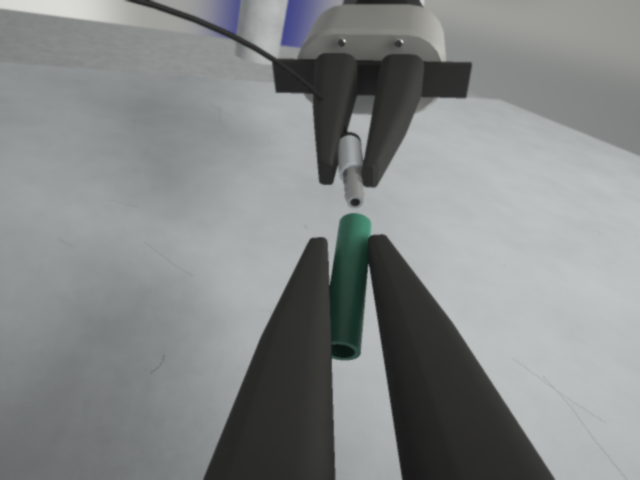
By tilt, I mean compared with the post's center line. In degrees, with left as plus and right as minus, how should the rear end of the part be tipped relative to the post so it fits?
-9°

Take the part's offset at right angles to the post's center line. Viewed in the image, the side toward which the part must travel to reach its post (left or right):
Right

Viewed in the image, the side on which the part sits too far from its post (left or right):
Left

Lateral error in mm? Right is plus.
-0.9 mm

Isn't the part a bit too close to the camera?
Yes

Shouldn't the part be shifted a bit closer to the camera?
No

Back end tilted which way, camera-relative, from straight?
Away from the camera.

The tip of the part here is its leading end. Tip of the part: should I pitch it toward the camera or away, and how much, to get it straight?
Away, 6°
